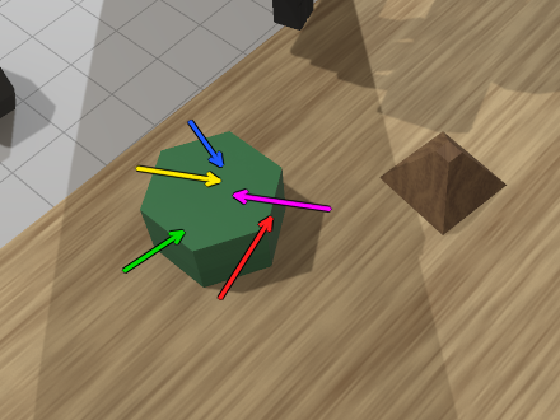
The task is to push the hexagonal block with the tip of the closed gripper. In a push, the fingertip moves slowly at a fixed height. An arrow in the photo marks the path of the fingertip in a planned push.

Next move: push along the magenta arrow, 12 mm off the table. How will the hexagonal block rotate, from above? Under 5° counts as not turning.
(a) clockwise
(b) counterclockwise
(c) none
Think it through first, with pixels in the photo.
The push goes from (329, 209) to (235, 195).
In the photo, it goes mostly left.
The center of mass is at (216, 208). Projected to the push's height, it's at (218, 218).
The push's line passes above the center of mass.
Pushing left, above the center of mass, turns it counterclockwise.
Answer: b
